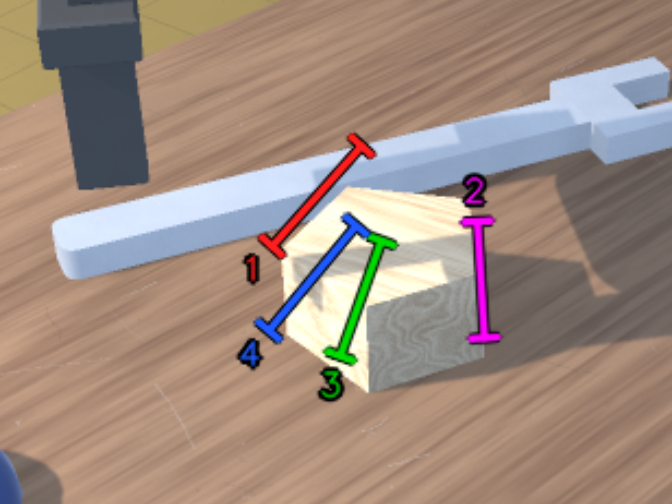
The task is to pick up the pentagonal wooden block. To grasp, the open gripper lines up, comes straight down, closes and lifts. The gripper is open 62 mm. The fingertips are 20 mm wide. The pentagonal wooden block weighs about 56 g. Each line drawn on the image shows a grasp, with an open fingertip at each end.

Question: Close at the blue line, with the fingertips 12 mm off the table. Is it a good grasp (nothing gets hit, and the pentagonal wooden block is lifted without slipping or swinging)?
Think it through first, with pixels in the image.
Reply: Open fingertips: (268, 330) and (356, 225)
Way in: clear.
The fingers overlap it by 22 mm from their tips.
Width at the pads: 45 mm
Once gripped, the pads press on it about 20° from head-on.
Weight: about 56 g
Center of mass: (390, 284), 25 mm horizontally from the middle of where it's gripped
The pads can hold that.
Answer: Yes.
